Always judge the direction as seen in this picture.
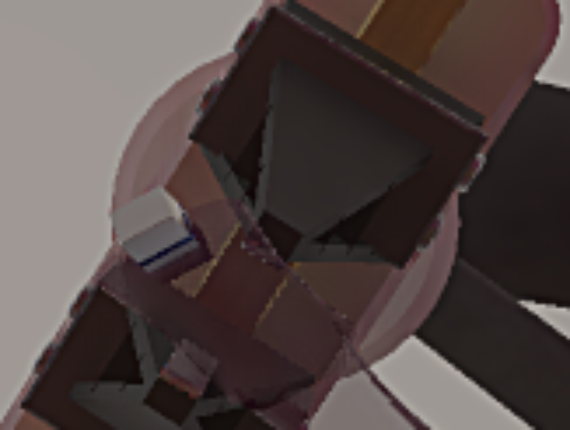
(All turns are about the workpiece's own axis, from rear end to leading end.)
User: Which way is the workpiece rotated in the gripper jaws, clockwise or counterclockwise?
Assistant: clockwise
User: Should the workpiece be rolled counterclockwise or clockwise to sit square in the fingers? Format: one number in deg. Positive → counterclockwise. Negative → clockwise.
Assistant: 26
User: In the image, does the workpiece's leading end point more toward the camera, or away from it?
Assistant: toward
